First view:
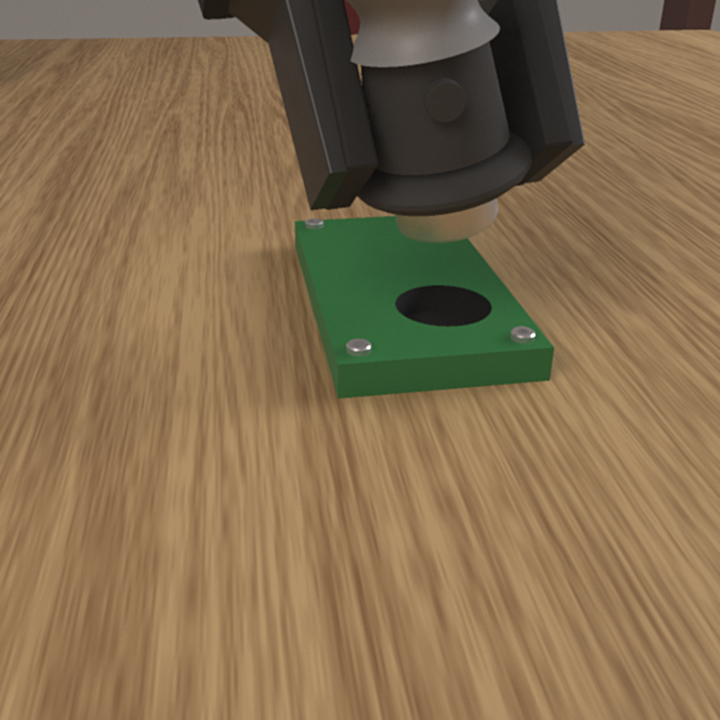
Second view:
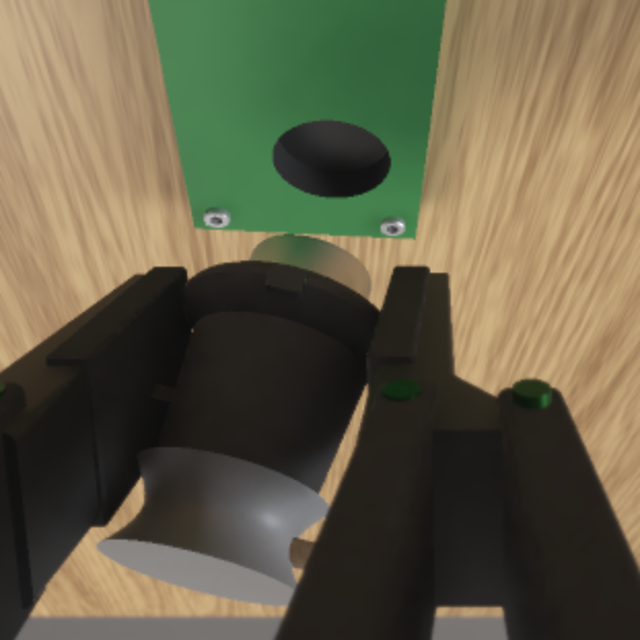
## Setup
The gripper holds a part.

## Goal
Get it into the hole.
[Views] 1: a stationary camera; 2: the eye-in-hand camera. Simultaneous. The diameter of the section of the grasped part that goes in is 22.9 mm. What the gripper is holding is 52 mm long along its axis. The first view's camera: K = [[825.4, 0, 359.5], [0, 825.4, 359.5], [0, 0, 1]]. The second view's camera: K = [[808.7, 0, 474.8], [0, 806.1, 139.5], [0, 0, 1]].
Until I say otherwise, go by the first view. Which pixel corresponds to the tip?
(447, 219)
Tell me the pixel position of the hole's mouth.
(443, 304)
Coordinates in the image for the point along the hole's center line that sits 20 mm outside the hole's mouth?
(448, 227)
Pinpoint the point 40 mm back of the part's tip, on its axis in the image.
(422, 39)
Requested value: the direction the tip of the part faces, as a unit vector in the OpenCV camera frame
[0.19, 0.80, 0.57]
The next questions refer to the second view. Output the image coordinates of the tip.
(313, 268)
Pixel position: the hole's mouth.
(332, 161)
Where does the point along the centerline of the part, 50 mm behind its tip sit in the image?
(207, 558)
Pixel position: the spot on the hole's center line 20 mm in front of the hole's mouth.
(322, 241)
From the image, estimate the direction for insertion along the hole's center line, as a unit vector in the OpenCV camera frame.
[-0.03, -0.73, 0.68]
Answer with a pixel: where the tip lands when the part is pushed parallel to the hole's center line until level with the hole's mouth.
(325, 173)
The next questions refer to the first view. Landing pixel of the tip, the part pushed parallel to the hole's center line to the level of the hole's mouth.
(441, 312)
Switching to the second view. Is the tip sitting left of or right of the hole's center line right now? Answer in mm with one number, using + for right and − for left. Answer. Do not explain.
-1
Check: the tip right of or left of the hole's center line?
Left
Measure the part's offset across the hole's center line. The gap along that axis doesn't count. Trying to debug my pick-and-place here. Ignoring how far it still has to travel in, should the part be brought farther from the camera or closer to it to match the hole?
Closer
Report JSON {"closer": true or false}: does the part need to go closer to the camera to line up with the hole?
{"closer": true}
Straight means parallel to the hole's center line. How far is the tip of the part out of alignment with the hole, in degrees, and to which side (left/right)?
12 degrees, right
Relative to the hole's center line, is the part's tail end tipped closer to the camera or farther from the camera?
Farther
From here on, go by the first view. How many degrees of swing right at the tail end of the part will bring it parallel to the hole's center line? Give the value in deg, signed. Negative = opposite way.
10
